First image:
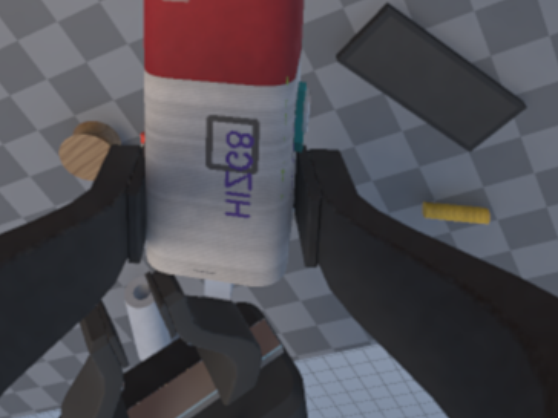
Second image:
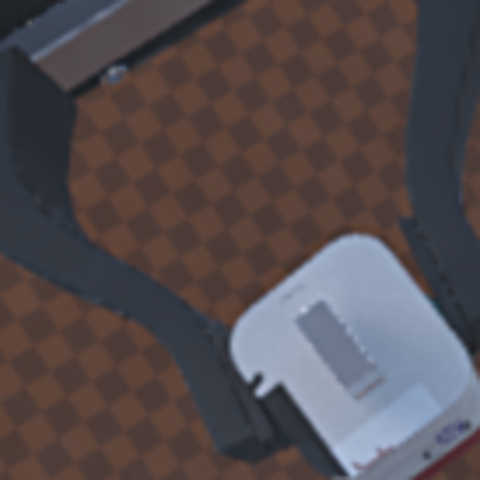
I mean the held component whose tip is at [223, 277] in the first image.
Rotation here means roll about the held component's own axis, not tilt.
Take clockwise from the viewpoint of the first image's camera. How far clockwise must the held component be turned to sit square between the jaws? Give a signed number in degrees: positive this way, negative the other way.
-11
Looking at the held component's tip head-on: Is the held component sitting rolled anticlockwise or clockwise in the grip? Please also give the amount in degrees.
anticlockwise, 11 deg
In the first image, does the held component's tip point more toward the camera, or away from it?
away
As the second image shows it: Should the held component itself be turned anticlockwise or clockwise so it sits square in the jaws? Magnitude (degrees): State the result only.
clockwise, 11 deg
